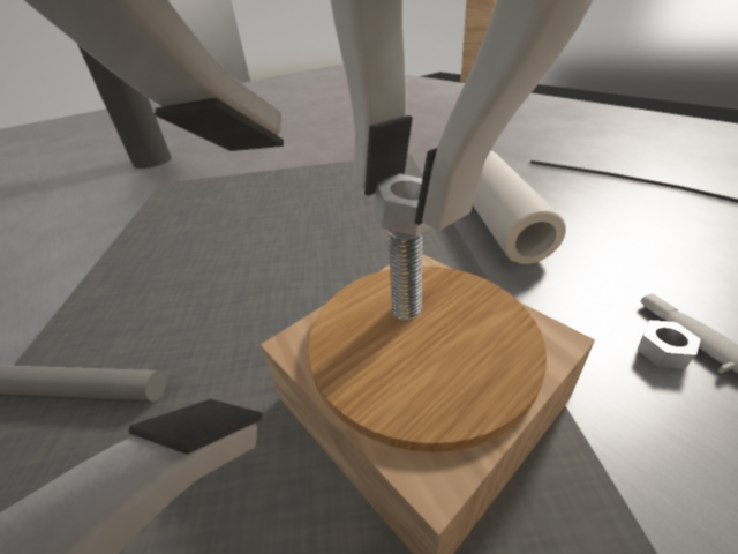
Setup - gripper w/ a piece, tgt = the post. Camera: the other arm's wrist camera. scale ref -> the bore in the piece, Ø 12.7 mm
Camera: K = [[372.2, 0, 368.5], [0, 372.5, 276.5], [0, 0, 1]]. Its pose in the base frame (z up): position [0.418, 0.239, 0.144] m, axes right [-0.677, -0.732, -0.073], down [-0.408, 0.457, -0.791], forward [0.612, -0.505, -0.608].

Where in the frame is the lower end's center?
(405, 217)
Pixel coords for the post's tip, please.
(405, 229)
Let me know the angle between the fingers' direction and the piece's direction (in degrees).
0°
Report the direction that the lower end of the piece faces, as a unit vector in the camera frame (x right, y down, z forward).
[-0.07, 0.75, 0.66]
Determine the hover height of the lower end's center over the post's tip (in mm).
4 mm
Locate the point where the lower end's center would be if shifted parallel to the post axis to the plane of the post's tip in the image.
(405, 228)
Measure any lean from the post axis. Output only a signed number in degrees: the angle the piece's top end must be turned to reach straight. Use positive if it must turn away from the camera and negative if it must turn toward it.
3
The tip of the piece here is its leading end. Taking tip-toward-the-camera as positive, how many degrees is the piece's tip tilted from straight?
-3 degrees
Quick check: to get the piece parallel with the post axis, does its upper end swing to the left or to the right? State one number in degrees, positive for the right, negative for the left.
-9
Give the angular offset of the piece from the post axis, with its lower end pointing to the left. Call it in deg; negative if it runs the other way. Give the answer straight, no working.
+9
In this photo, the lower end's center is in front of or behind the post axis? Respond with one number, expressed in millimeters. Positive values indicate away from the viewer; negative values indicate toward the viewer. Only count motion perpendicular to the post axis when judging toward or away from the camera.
0
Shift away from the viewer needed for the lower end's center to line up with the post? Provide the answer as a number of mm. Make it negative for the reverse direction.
0
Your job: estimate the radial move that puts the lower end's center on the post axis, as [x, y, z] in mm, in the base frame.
[0.0, 0.2, 0.0]
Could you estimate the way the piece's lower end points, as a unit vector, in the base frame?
[0.14, 0.07, -0.99]
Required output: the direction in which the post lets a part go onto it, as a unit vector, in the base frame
[0.00, 0.00, -1.00]
